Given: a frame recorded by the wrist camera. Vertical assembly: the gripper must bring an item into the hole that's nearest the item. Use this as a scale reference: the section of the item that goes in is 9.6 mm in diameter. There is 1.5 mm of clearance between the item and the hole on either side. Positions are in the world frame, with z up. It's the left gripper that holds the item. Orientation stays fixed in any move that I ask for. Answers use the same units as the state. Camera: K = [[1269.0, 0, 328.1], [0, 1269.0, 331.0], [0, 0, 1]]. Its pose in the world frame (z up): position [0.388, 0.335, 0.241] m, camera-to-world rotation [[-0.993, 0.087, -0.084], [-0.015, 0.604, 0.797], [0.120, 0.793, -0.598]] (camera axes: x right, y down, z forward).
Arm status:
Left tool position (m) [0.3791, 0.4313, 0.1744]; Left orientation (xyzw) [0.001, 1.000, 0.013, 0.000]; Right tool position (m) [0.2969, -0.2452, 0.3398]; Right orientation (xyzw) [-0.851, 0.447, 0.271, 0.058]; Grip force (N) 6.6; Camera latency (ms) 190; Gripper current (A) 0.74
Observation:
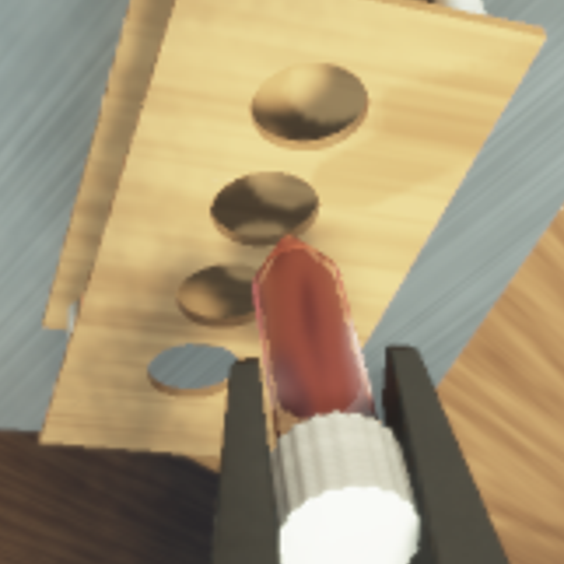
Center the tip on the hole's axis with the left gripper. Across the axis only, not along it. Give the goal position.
[0.3812, 0.4327, 0.1744]
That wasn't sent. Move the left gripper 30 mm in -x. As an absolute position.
[0.3491, 0.4313, 0.1744]
